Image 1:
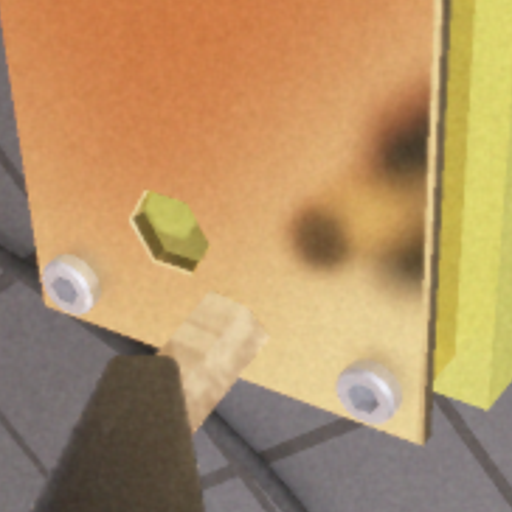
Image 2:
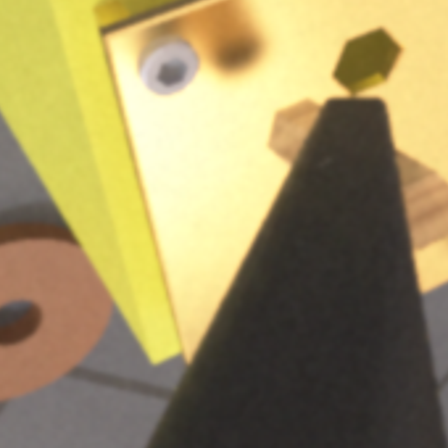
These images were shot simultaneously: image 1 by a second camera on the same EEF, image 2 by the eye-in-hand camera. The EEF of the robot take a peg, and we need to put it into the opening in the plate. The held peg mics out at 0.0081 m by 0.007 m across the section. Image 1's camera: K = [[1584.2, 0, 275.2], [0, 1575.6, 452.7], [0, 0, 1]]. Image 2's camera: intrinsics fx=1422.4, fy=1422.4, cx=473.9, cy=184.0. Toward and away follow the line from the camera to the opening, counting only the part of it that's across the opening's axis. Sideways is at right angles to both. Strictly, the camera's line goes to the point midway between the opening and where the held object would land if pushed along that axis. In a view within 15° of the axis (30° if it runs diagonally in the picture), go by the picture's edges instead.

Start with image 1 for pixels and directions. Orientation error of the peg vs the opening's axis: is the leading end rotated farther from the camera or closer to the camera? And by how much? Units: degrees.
closer, 15°

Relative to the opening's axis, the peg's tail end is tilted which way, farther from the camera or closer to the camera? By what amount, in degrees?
farther, 15°

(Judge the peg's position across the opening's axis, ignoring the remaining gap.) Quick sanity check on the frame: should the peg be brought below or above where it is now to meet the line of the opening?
Above

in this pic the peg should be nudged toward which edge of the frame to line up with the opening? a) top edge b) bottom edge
a

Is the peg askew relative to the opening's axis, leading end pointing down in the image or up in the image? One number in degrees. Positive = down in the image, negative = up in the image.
-7

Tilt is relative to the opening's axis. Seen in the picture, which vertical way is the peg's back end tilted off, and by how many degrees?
Down, 7°

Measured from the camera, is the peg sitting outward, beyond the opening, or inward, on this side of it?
Inward

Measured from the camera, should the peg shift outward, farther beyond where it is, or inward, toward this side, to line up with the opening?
Outward
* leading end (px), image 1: (236, 318)
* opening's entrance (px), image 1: (169, 233)
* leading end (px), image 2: (296, 132)
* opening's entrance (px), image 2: (368, 62)
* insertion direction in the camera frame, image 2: [-0.53, -0.57, 0.63]
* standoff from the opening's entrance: 8 mm
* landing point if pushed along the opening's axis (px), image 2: (266, 95)
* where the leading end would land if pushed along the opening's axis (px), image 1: (279, 278)

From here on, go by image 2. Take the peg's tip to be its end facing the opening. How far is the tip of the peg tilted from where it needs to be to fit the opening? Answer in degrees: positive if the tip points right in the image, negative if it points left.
-10°

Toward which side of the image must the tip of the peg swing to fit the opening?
Right
